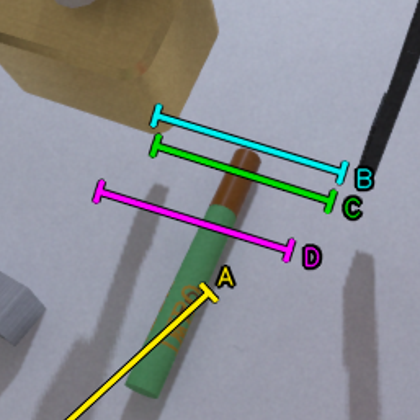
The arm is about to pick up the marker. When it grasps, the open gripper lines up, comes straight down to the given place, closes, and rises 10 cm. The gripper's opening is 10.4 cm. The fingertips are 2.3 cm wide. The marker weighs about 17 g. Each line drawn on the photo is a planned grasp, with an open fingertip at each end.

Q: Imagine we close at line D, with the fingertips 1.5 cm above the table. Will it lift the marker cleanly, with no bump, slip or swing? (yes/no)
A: no
